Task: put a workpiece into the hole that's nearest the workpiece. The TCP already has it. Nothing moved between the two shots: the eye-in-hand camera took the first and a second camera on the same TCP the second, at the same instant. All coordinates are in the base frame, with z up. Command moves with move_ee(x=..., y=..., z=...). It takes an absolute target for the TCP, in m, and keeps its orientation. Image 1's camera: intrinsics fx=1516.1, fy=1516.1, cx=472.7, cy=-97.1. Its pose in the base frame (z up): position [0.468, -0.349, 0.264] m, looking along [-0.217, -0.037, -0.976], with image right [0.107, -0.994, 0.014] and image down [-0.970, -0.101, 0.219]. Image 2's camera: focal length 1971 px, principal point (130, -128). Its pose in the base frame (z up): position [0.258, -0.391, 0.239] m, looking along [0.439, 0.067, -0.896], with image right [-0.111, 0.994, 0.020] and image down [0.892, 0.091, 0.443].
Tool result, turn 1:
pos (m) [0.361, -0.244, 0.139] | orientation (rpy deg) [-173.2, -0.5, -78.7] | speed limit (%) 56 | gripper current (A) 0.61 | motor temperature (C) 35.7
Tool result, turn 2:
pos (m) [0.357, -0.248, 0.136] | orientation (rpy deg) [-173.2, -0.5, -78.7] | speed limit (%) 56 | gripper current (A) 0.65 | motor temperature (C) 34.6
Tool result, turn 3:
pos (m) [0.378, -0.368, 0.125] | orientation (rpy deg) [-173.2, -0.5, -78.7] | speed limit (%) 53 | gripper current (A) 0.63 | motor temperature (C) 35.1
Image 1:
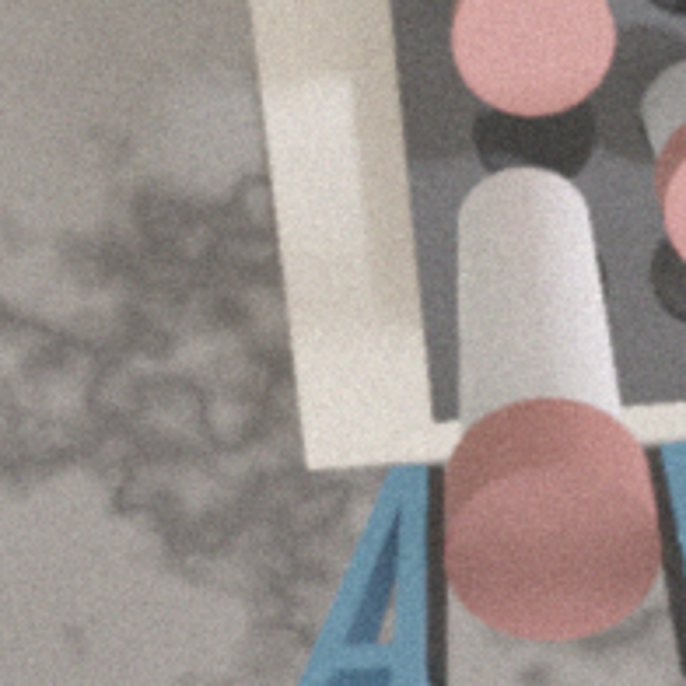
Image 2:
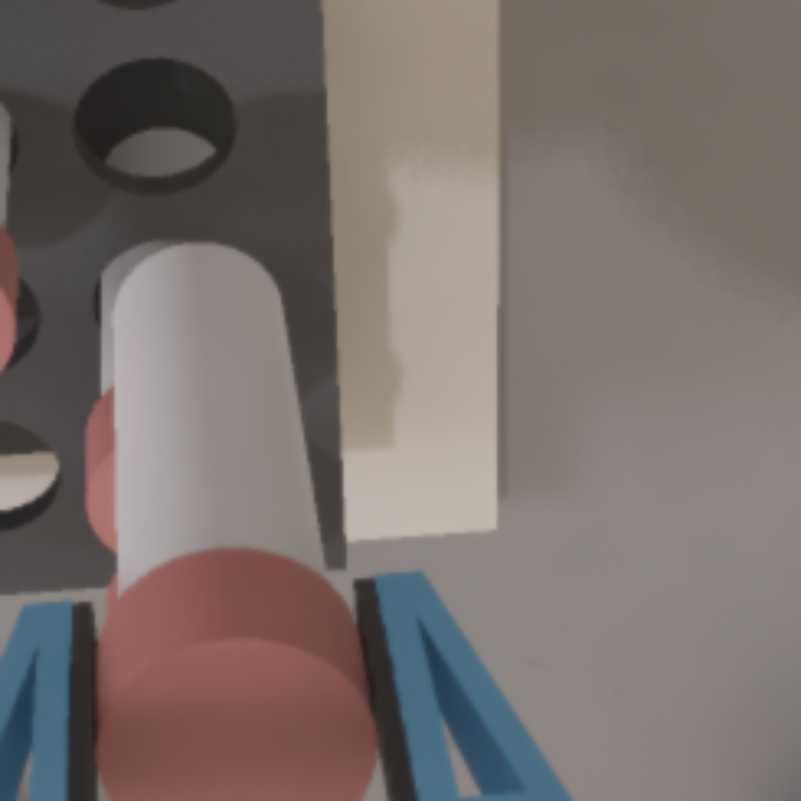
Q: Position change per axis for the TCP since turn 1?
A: [0.017, -0.124, -0.014]

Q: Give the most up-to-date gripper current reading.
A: 0.63 A

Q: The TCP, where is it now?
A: [0.378, -0.368, 0.125]
